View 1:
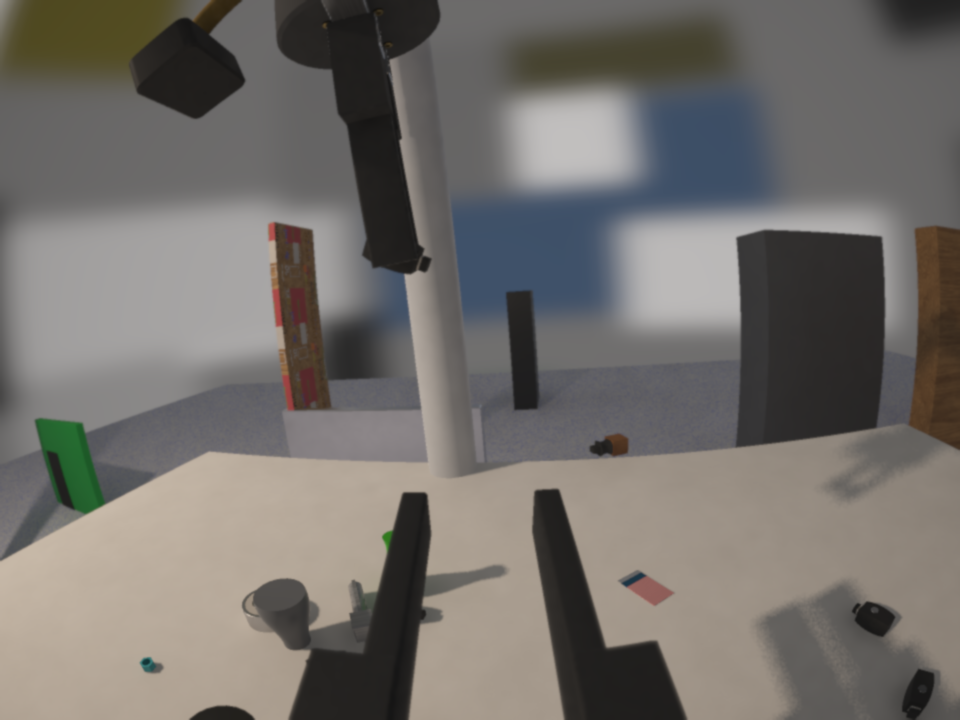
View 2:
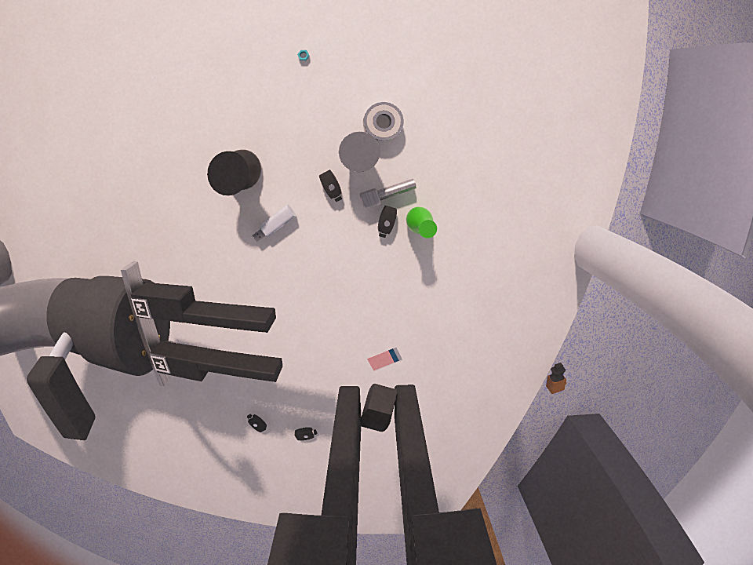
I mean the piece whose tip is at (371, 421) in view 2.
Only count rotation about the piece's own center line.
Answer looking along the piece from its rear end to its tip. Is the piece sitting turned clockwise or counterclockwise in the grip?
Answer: clockwise
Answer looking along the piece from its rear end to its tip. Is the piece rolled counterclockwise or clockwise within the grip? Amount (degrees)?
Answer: clockwise, 15°
